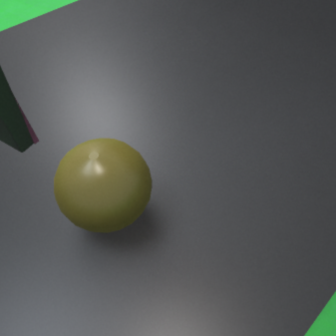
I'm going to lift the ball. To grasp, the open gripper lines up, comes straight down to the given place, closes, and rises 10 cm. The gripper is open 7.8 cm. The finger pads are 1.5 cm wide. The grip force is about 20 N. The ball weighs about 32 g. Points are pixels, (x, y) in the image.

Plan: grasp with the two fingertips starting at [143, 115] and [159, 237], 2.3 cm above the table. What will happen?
It slips out as the fingers close.
